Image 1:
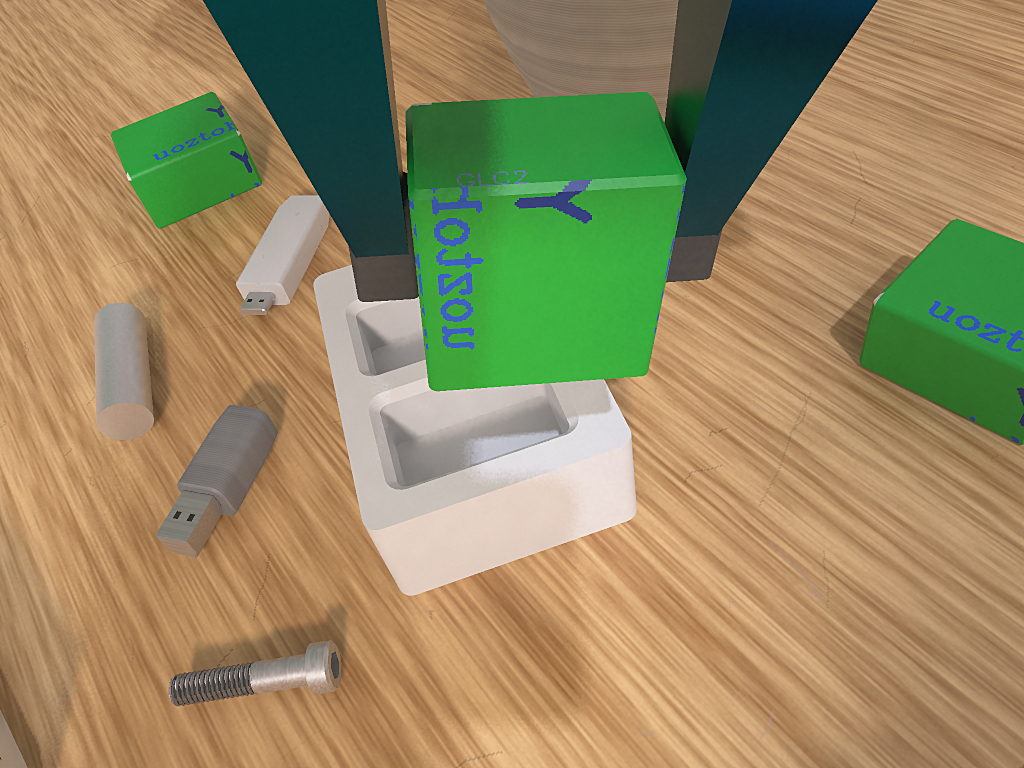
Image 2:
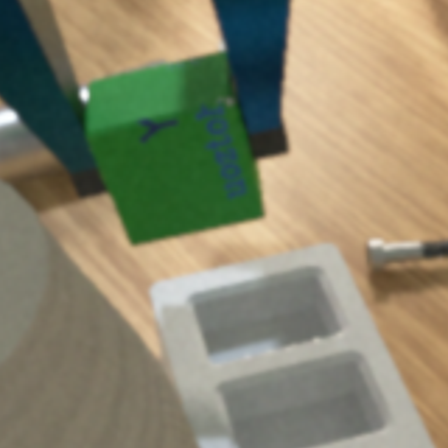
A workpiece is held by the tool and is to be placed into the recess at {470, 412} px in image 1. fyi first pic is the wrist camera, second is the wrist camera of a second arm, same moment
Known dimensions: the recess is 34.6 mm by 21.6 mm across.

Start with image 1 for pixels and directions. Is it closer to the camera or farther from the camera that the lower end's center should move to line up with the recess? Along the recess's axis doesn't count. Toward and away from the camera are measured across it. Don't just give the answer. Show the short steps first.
Image 1: lower end at [532, 338], recess at [470, 412]
Image 2: lower end at [196, 206], recess at [265, 313]
Let g be the gap along the axis, d the offset away from image 1's camera, and s the offset to the right in image 1
s ≈ 13.8 mm
In image 1 it looks 8.4 mm out along the axis: 0.65 g + 0.76 d - 0.05 s = 8.4
In image 2 it looks 27.0 mm out along the axis: 0.66 g - 0.74 d - 0.11 s = 27.0
Solving: g = 28.9 mm, d = -12.8 mm
Answer: Farther

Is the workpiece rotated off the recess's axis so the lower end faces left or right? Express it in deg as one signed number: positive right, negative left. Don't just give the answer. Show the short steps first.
Lower end at [532, 338]
30 mm back along its center line: [538, 181]
If it were straight, that would be at [501, 183]
The difference has a component of 35.5 px right
At about 7.53 px/mm, that's 35.5 / 7.53 = 4.7 mm
Its top leans asin(4.7 / 30) = 9° that way, so its lower end points left
Answer: -9

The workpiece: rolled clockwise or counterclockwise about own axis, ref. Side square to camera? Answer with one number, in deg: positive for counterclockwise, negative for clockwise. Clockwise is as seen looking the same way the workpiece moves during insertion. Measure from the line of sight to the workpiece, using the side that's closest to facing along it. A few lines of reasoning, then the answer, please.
Across its lower end, its midline runs from [432, 345] to [630, 331]
Square to the camera, that would run from [432, 335] to [632, 342]
So it's rolled about 8° counterclockwise
Answer: 8

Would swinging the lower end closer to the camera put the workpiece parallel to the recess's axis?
Yes

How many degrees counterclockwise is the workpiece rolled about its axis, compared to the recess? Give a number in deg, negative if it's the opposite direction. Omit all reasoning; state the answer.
-11

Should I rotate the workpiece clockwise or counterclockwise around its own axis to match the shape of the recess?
Counterclockwise
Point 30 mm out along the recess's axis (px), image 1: [436, 302]
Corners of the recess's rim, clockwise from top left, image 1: [376, 401], [536, 348], [571, 424], [396, 483]
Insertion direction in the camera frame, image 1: [0.16, 0.64, 0.75]
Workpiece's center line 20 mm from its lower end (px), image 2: [175, 145]
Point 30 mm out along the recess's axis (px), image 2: [260, 230]
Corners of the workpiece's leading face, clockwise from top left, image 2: [133, 195], [256, 168], [263, 219], [133, 246]
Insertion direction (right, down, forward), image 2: [0.09, 0.72, 0.69]
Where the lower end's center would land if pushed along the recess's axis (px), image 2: [205, 286]
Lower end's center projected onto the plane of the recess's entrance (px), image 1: [553, 445]

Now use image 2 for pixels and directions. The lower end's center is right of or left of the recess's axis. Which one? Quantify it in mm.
15.1 mm left

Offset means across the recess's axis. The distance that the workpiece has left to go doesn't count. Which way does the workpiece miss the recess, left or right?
left
